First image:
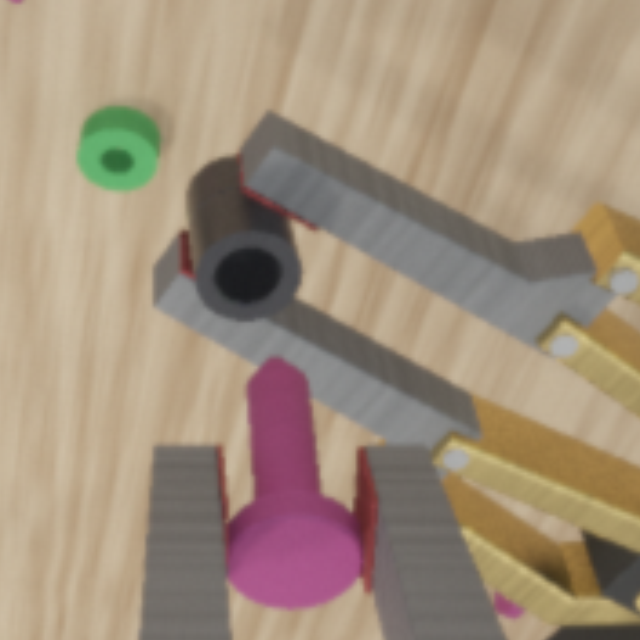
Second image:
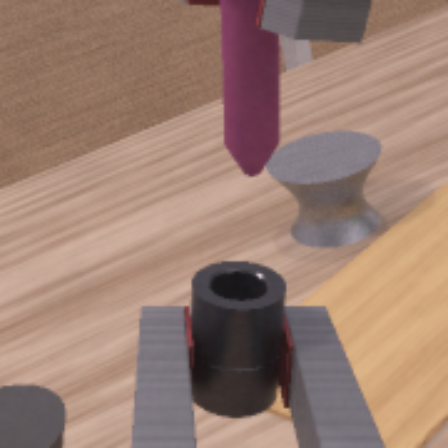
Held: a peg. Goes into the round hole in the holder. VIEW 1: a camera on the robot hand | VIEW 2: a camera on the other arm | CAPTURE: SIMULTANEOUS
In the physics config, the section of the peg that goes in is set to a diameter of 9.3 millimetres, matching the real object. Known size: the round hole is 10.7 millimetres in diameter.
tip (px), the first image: (275, 363)
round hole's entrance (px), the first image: (248, 277)
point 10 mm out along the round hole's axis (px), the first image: (255, 313)
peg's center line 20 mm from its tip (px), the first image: (284, 456)
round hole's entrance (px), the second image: (238, 284)
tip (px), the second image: (252, 172)
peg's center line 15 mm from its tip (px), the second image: (251, 90)
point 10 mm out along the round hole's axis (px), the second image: (241, 236)
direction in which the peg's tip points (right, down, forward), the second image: [0.07, 0.88, 0.47]
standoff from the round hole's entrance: 23.1 mm
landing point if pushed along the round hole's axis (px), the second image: (245, 287)
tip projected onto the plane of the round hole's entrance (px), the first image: (258, 275)

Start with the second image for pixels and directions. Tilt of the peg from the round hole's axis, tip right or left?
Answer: right

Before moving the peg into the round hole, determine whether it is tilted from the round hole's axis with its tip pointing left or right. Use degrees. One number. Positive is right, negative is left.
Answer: +4

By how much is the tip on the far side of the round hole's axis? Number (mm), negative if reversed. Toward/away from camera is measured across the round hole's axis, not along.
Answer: -1.1

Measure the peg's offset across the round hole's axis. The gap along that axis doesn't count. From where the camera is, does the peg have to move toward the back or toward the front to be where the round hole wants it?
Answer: back

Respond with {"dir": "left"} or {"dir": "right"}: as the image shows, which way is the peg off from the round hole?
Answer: {"dir": "right"}
